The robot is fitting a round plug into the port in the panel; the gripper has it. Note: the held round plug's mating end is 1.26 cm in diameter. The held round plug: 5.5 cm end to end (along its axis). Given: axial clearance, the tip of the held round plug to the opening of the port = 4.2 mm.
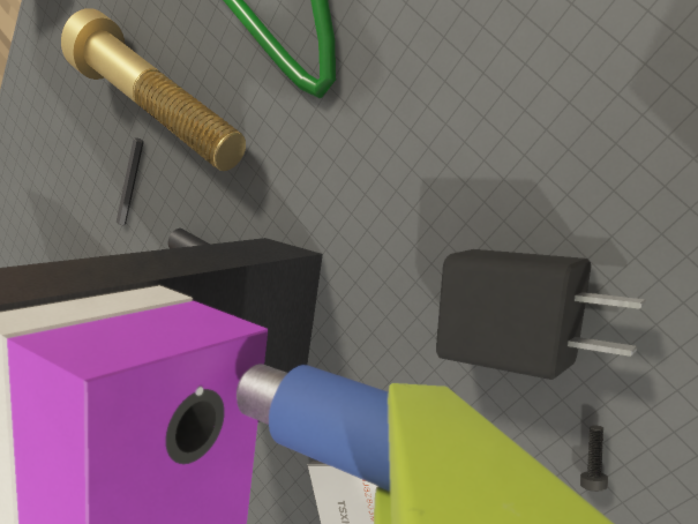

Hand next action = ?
Swing the round plug's back end 2.7° toward the bottom of the picture, pivoting on its tip. Move the round plug 14 mm toward the bottom of the picture and 6 mm nearer to the camera. Then guide it straight in.
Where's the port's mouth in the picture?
[196, 427]
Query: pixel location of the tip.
[249, 387]
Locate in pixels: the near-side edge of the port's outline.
[179, 420]
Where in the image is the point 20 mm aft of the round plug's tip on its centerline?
[317, 413]
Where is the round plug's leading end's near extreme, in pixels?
[239, 382]
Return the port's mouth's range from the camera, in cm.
14.9 cm
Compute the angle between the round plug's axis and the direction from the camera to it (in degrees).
52.9
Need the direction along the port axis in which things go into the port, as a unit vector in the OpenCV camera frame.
[-0.78, -0.33, 0.53]
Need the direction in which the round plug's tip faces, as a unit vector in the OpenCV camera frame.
[-0.79, -0.28, 0.55]
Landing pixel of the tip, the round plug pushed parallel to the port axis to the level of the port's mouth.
[236, 381]
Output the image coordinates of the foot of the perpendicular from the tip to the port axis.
[209, 433]
